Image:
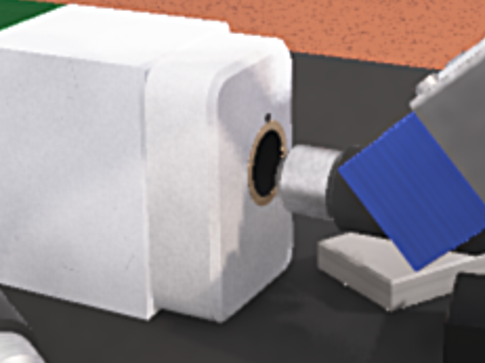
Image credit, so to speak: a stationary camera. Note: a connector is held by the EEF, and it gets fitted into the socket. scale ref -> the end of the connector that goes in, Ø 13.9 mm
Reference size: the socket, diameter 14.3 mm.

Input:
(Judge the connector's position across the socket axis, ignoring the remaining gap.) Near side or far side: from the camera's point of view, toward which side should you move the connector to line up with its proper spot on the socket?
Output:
Far side
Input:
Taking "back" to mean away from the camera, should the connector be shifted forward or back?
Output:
back
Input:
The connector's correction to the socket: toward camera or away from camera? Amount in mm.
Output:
Away from camera, 2.1 mm.
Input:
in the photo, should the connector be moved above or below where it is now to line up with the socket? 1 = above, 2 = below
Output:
1
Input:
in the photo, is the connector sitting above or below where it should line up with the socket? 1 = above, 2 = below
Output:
2
